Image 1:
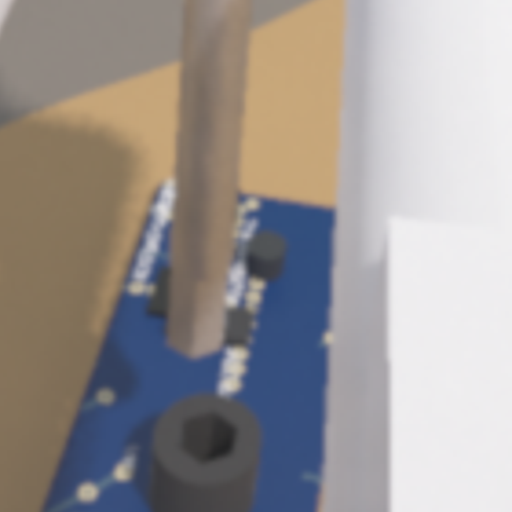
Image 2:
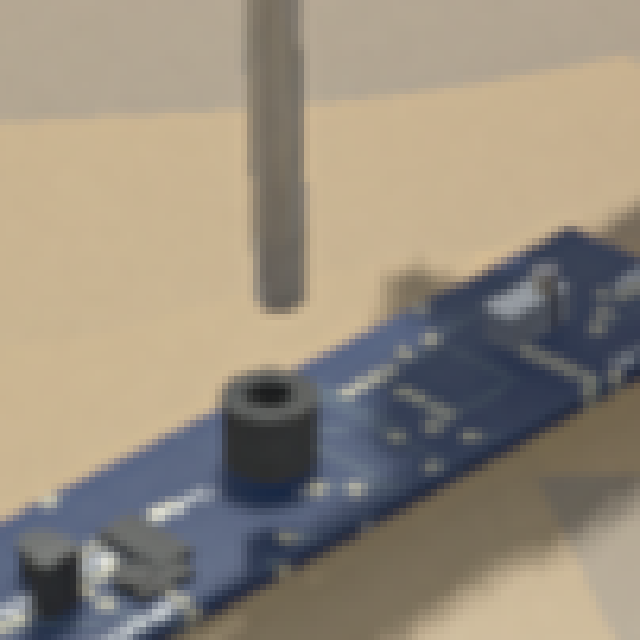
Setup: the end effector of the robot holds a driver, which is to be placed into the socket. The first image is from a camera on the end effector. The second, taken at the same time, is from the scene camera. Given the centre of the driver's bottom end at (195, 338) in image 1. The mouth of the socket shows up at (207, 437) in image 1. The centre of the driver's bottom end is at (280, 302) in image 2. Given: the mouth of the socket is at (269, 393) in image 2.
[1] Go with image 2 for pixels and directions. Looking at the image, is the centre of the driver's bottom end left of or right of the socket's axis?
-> Right

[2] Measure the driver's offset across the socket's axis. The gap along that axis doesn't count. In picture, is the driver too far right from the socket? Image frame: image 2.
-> Yes

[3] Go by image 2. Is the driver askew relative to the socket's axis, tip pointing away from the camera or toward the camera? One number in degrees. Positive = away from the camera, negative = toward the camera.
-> 2

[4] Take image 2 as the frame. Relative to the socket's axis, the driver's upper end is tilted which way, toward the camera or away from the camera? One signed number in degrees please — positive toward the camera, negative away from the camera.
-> 2

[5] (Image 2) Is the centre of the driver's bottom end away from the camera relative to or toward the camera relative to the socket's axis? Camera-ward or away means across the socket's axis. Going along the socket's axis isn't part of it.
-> Toward

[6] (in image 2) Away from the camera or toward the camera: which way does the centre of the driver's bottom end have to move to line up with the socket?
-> Away
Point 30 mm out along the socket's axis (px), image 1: (233, 210)
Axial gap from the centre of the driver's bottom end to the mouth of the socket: 13 mm
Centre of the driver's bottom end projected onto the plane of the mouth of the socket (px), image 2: (283, 401)
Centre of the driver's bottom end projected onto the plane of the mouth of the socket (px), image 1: (186, 433)

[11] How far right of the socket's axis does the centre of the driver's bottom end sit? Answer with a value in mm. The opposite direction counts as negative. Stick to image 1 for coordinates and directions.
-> -2

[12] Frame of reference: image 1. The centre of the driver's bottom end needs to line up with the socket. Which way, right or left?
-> Right

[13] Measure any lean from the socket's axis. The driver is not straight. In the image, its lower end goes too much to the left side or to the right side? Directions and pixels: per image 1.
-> right

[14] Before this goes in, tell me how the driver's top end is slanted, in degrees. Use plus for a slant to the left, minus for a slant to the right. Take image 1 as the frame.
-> +2°
